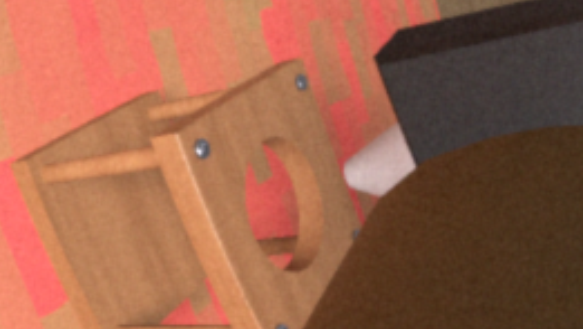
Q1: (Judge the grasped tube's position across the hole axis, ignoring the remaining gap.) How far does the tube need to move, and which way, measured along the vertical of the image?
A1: 4.9 mm toward the bottom
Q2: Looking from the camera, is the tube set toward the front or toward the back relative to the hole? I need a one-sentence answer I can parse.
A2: It is set toward the back.
